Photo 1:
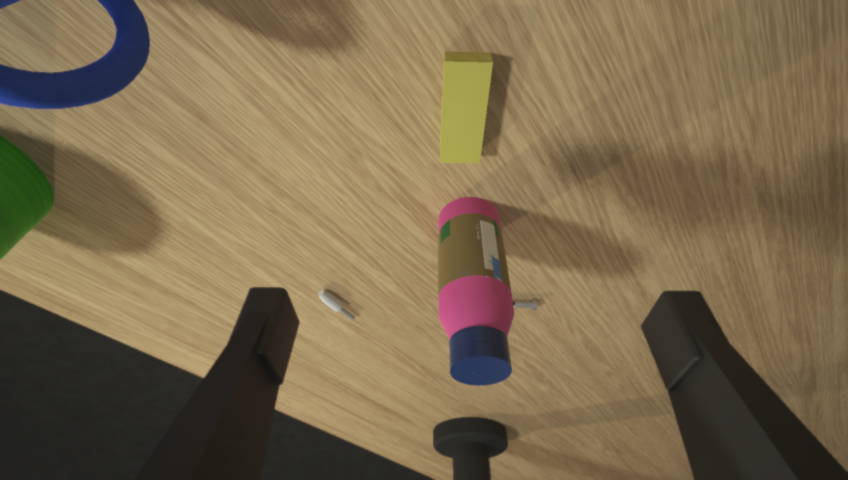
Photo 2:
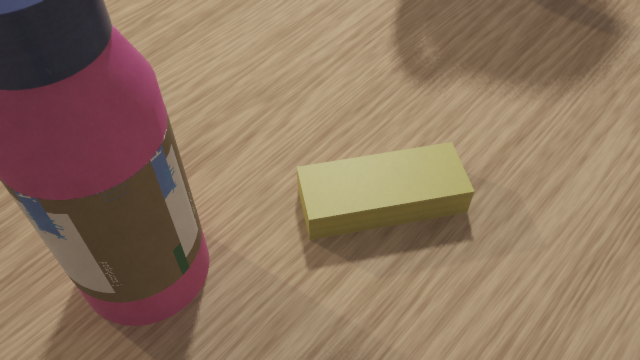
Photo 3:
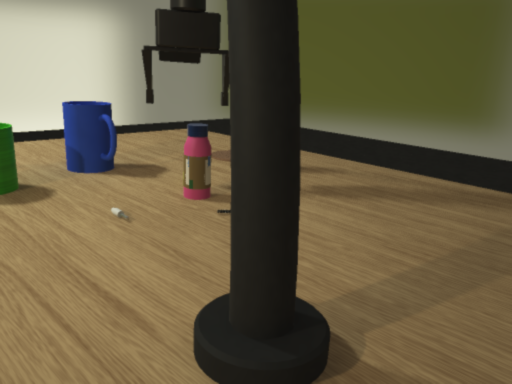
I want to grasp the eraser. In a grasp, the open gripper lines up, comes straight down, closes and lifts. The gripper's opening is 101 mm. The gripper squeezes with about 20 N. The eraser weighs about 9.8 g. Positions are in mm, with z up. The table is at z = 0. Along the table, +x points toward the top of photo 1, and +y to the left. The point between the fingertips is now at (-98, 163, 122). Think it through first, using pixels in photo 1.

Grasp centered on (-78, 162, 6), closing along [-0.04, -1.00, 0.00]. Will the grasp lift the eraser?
Open fingertips: (349, 61) and (573, 73)
Their height above the table: 6 mm
Way in: clear.
The fingers overlap it by 6 mm from their tips.
Width at the pads: 21 mm
Once gripped, the pads press on it head-on.
Weight: about 9.8 g
Center of mass: (463, 111), 21 mm horizontally from the middle of where it's gripped
The pads can hold that.
Answer: Yes
